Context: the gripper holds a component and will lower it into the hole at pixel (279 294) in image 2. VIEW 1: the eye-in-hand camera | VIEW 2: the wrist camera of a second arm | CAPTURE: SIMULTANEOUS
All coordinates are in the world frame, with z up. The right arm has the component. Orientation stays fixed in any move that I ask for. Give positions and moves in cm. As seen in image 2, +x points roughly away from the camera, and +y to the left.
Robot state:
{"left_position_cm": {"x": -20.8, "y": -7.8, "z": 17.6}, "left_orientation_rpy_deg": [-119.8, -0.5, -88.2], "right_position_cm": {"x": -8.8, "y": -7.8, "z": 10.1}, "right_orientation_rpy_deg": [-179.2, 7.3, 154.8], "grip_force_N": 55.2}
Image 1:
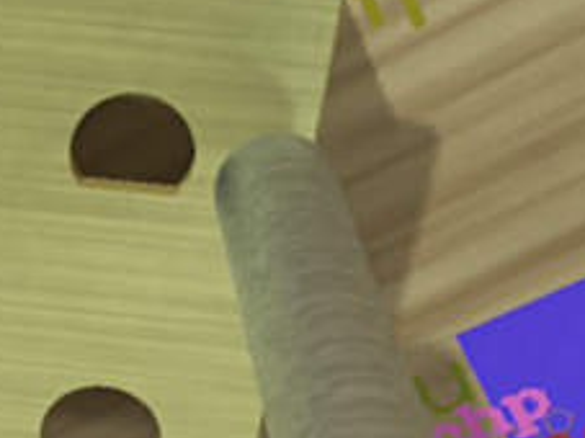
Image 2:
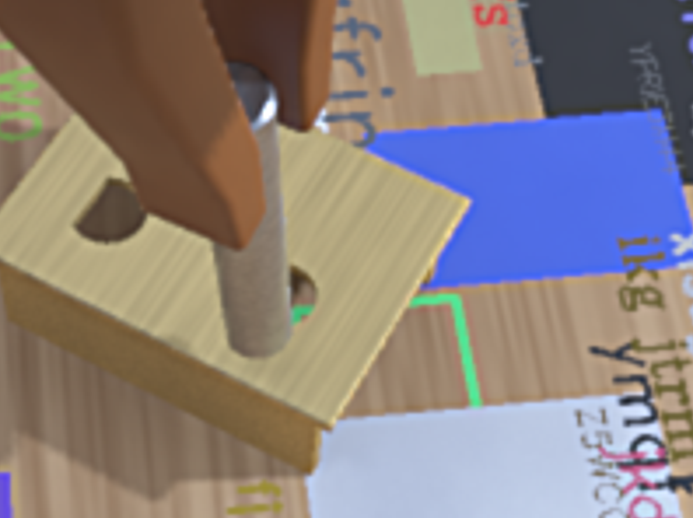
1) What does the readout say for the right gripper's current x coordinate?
-8.8 cm

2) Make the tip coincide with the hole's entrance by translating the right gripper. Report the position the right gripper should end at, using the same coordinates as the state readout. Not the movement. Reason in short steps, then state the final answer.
Now at {"x": -8.8, "y": -7.8, "z": 10.1}
Move by {"x": 1.4, "y": -0.4, "z": -1.2}
x: -8.8 + 1.4 = -7.4
y: -7.8 - 0.4 = -8.2
z: 10.1 - 1.2 = 8.9
Final answer: {"x": -7.4, "y": -8.2, "z": 8.9}
